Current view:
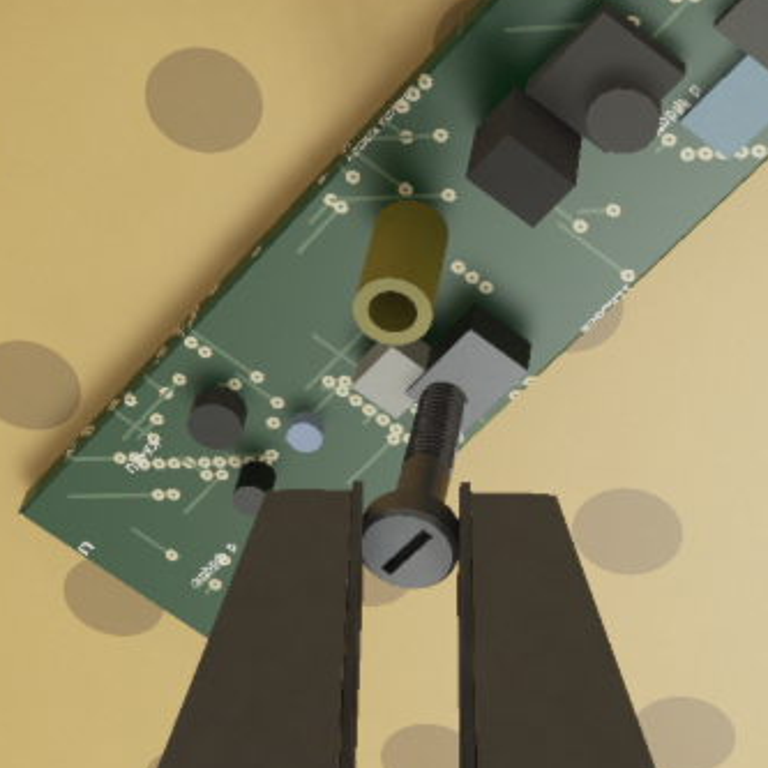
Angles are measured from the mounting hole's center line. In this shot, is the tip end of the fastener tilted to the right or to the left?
It's tilted to the right.

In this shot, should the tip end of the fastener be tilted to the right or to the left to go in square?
It should be tilted to the left.

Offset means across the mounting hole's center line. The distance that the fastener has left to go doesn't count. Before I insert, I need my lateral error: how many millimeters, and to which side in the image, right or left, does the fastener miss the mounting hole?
5.7 mm, right

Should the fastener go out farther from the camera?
No

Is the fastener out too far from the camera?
Yes
